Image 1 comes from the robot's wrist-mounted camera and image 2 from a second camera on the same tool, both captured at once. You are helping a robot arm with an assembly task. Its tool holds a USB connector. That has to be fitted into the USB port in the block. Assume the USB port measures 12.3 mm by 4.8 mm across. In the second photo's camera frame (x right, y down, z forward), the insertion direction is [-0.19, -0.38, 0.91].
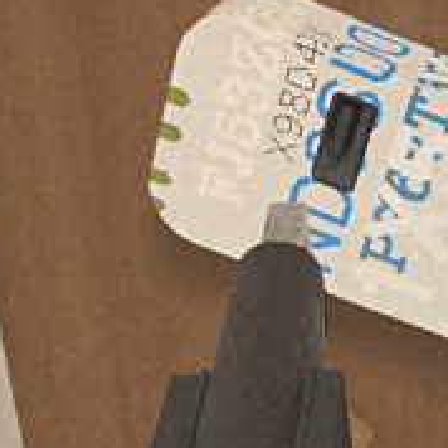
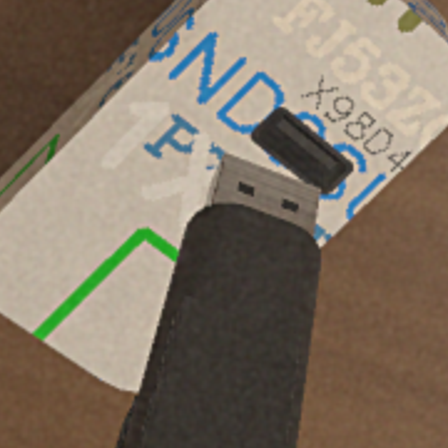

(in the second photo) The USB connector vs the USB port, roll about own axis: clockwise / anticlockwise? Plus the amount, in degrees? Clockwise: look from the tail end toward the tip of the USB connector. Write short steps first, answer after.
Across its tip, its midline runs from (217, 165) to (314, 202)
Matched to the USB port, that would run from (227, 153) to (304, 214)
So it's rolled about 20° anticlockwise
Answer: 20° anticlockwise

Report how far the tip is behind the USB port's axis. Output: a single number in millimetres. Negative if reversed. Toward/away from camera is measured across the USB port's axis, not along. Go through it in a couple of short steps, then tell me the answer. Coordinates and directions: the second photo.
The second photo: tip at (266, 184), USB port at (302, 151)
The first photo: tip at (293, 244), USB port at (343, 143)
Let g be the gap along the axis, d the offset away from the second photo's camera, and s the offset to the right in the second photo
s ≈ -4.7 mm
In the second photo it looks 3.3 mm out along the axis: 0.43 g + 0.9 d + 0.03 s = 3.3
In the first photo it looks 14.1 mm out along the axis: 0.44 g - 0.79 d - 0.43 s = 14.1
Solving: g = 18.5 mm, d = -5.0 mm
Answer: -5.0

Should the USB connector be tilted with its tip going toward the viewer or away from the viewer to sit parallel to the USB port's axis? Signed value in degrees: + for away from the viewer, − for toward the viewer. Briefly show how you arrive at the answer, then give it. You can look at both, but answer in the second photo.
Tip at (266, 184)
20 mm back along its center line: (244, 291)
If it were straight, that would be at (270, 271)
The difference has a component of 19.0 px away from the viewer
At about 8.35 px/mm, that's 19.0 / 8.35 = 2.3 mm
Its tail end leans asin(2.3 / 20) = 7° that way, so its tip points toward the viewer
Answer: 7

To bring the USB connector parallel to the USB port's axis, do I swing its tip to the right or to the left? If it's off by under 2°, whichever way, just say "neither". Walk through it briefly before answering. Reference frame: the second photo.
Tip at (266, 184)
20 mm back along its center line: (244, 291)
If it were straight, that would be at (270, 271)
The difference has a component of 28.2 px to the left
At about 9.83 px/mm, that's 28.2 / 9.83 = 2.9 mm
Its tail end leans asin(2.9 / 20) = 8° that way, so its tip points to the right
Answer: left
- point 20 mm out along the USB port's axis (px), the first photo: (304, 202)
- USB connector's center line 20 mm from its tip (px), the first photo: (276, 331)
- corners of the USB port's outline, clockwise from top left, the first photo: (338, 95), (373, 109), (348, 189), (315, 175)
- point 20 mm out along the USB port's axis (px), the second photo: (310, 225)
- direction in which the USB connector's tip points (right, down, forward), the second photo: [-0.05, -0.49, 0.87]
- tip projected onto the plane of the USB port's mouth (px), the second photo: (263, 119)
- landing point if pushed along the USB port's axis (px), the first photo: (330, 187)
